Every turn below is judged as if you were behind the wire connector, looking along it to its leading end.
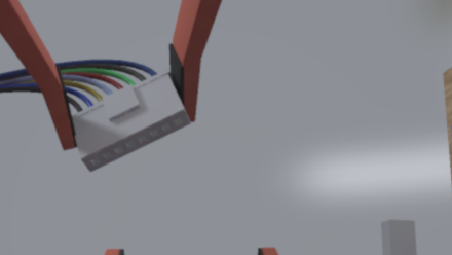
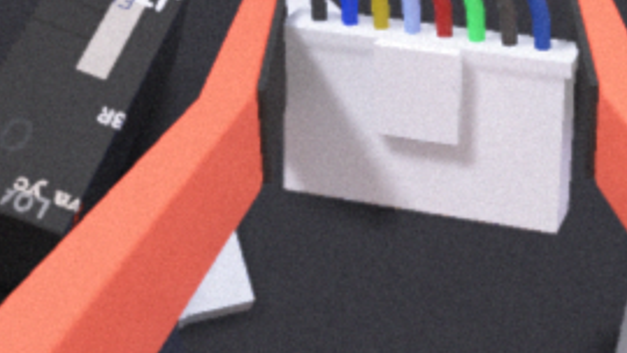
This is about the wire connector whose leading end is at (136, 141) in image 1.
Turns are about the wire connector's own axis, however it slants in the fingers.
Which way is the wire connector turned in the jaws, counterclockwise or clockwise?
Clockwise
